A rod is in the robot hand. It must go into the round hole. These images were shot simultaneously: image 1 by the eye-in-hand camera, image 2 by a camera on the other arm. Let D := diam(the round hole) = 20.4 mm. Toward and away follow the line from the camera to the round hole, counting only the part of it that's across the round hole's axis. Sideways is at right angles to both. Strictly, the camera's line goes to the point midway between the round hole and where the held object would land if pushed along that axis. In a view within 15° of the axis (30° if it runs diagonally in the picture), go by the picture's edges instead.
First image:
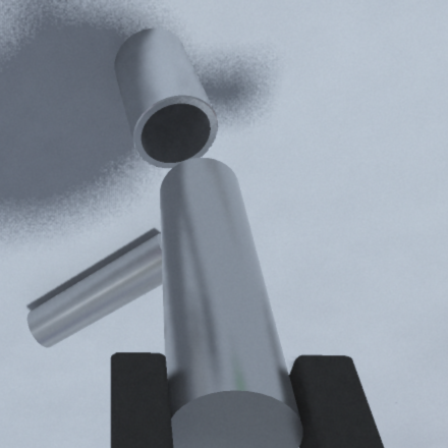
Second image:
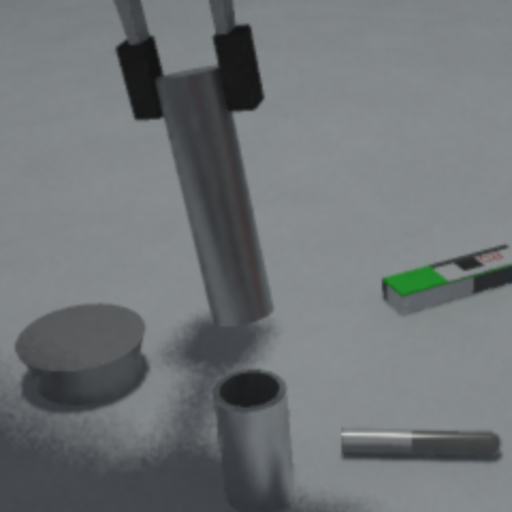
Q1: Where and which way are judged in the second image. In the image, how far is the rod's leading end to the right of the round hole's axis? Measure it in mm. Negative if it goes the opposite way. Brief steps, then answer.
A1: Tip at (243, 314), round hole at (249, 389)
Gap along the axis ≈ 28.6 mm
Pushed straight in, it lands at (251, 388)
Its miss has a component of 1.7 px to the right
Scale that way ≈ 2.99 px/mm
Offset = 1.7 / 2.99 = 0.6 mm
Final answer: 0.6

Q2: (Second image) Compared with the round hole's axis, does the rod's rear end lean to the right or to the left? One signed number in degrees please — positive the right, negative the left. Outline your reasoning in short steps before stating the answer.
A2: Tip at (243, 314)
50 mm back along its center line: (208, 158)
If it were straight, that would be at (227, 164)
The difference has a component of 18.7 px to the left
At about 3.43 px/mm, that's 18.7 / 3.43 = 5.5 mm
Its rear end leans asin(5.5 / 50) = 6° that way, so its tip points to the right
Final answer: -6

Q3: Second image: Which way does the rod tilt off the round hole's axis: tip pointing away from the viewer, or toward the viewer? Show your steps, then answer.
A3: If it were straight, the rod would be seen about 60° from end-on
It's seen about 72° from end-on
Its rear end leans 72 - 60 = 12° away from the viewer, so its tip points toward the viewer
Final answer: Toward
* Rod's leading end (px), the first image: (199, 192)
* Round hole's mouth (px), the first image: (175, 134)
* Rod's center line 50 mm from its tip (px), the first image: (218, 325)
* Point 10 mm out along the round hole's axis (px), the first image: (182, 153)
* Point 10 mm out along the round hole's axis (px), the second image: (246, 364)
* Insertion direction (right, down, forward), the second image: [0.05, 0.82, 0.57]
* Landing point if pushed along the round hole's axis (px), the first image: (177, 132)

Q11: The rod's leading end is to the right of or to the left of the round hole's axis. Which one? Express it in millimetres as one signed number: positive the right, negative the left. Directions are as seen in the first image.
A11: 0.6

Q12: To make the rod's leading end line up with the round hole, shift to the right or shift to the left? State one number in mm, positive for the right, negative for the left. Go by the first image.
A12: -0.6
